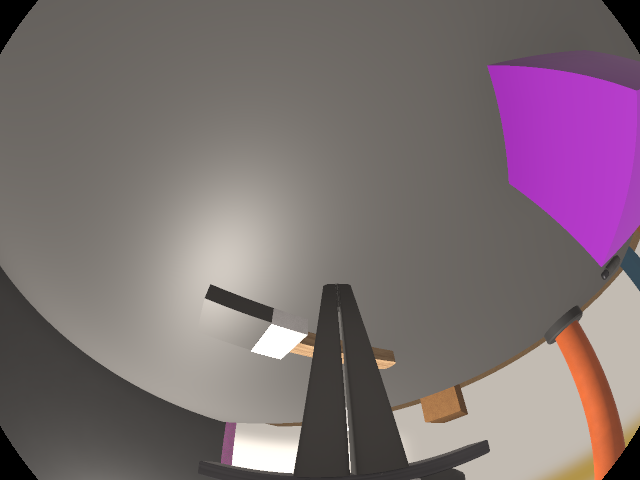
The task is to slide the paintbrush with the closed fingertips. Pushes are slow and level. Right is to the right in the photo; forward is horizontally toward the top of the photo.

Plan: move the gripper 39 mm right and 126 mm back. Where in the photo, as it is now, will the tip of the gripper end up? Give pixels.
(368, 367)

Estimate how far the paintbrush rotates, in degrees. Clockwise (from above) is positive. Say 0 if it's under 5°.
17

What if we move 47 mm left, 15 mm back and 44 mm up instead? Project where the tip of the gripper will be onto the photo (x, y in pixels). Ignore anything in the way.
(245, 367)

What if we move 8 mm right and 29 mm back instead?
(345, 315)

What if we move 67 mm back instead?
(332, 342)
